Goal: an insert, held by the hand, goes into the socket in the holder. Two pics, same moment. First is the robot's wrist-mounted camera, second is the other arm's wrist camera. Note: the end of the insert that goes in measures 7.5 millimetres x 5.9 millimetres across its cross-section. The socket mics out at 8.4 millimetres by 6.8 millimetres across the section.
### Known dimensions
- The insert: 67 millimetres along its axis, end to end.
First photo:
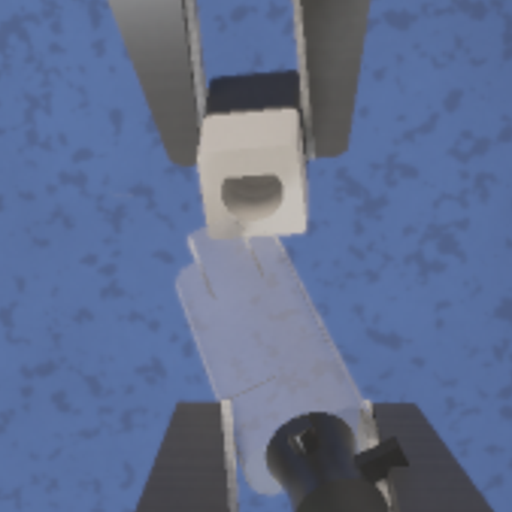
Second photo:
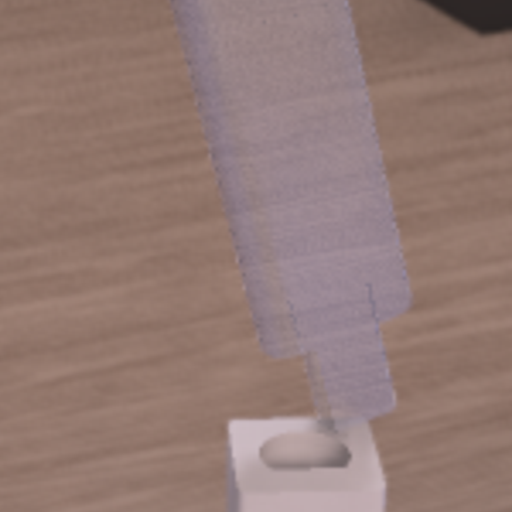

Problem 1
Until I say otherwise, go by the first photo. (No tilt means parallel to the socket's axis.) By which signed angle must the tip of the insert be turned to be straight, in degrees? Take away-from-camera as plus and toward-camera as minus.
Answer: -6°

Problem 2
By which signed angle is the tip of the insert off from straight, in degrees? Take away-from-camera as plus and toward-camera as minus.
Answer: +6°

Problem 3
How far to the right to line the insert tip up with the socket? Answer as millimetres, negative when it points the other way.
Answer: 4

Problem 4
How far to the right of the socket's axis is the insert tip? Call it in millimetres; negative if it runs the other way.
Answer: -4

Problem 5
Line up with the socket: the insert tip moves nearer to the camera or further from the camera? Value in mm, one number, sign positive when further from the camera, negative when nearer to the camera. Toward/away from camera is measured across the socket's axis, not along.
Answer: -7

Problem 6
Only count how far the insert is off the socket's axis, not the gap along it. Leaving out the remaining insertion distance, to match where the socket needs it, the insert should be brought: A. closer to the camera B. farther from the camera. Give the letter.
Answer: A

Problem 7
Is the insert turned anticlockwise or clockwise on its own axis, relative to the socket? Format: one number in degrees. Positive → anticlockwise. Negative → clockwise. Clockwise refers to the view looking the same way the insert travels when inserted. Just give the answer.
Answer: 16

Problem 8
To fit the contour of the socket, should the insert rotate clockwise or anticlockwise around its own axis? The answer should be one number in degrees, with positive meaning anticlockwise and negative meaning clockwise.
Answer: -16

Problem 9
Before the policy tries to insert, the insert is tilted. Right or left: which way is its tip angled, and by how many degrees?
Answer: Left, 13 degrees

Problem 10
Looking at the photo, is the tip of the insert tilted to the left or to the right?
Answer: To the left.
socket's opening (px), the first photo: (252, 193)
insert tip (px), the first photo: (216, 237)
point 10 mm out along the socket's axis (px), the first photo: (248, 229)
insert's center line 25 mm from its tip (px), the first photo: (253, 322)
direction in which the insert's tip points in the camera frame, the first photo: [-0.14, -0.34, 0.93]
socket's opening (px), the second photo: (304, 454)
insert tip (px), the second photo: (357, 411)
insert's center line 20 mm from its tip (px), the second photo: (313, 228)
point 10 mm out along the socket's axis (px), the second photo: (308, 356)
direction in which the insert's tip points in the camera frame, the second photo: [0.25, 0.86, 0.45]
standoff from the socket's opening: 1 mm
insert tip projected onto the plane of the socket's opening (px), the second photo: (356, 423)
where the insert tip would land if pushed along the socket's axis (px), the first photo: (216, 232)
